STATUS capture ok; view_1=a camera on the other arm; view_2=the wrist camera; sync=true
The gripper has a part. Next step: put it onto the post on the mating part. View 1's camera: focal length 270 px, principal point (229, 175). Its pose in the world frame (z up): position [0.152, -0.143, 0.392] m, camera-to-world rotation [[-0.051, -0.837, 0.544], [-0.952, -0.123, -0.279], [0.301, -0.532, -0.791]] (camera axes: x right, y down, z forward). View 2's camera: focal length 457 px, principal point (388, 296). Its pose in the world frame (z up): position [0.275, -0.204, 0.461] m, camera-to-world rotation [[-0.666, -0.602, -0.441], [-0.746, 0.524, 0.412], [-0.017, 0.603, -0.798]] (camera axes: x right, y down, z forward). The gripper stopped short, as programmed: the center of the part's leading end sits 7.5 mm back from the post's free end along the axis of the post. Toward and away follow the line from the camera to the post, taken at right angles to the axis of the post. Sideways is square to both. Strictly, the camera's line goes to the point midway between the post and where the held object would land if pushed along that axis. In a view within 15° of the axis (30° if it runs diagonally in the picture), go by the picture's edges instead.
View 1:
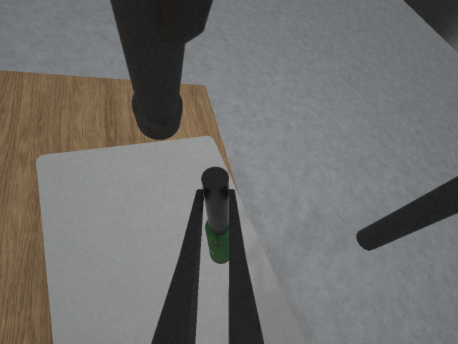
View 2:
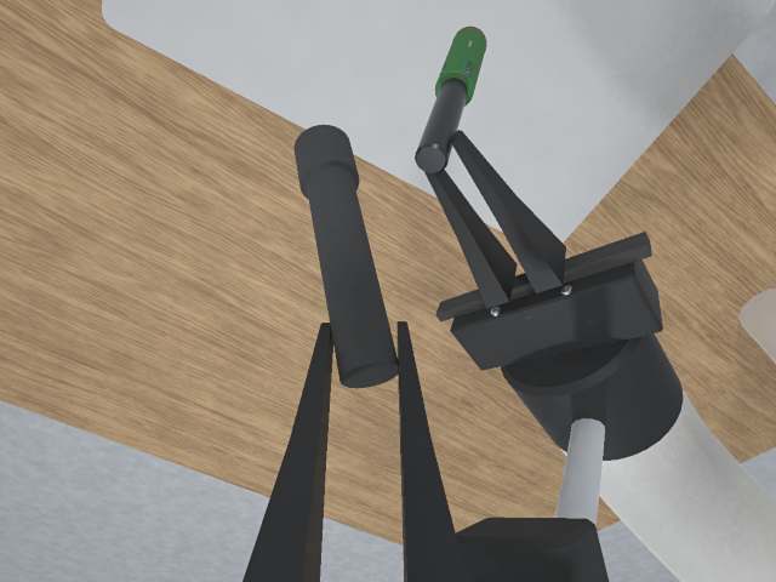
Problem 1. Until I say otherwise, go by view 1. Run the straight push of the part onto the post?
Not yet. Swing the part's rear end 7.0 degrees left and 27.2 degrees farther from the camera, pivoting on its leading end. Move the part 20.3 mm right and 34.8 mm closer to the camera. Then guide it straight on.
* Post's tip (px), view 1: (215, 176)
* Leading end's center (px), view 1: (158, 119)
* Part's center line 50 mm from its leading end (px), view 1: (155, 65)
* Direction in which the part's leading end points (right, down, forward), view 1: [-0.23, 0.14, 0.96]
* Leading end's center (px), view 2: (322, 148)
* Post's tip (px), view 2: (431, 160)
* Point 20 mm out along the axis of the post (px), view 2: (420, 191)
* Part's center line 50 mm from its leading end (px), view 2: (344, 253)
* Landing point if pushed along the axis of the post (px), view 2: (329, 137)
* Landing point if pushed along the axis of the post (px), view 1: (162, 129)
